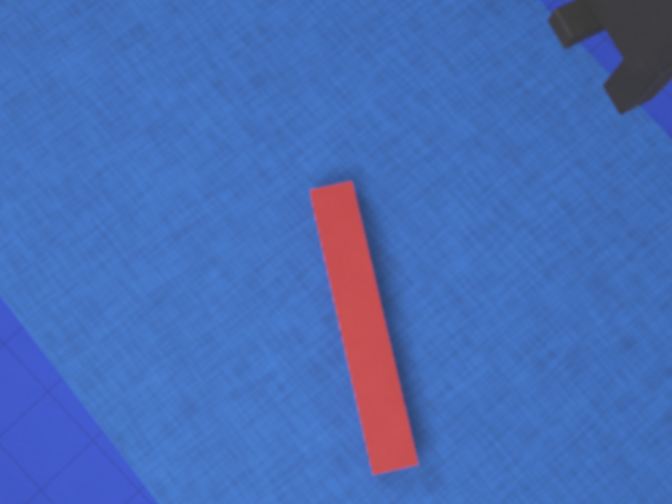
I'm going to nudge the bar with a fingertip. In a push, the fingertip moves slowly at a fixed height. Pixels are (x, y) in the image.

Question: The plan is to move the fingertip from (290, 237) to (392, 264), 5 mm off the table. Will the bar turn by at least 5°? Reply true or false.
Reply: true
